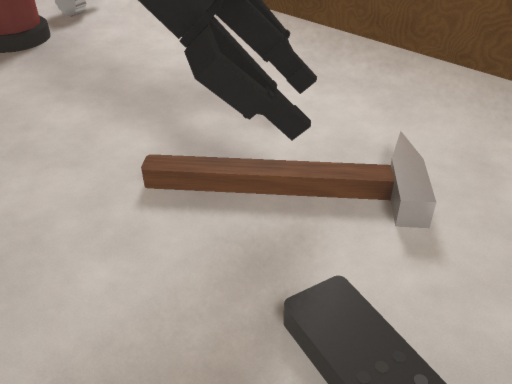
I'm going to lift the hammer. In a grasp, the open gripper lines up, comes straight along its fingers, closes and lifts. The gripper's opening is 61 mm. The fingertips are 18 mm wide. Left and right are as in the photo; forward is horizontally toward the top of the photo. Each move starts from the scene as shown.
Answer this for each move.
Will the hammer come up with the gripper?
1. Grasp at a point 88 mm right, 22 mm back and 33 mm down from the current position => No
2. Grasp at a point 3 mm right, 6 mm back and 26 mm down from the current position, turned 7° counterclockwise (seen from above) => No
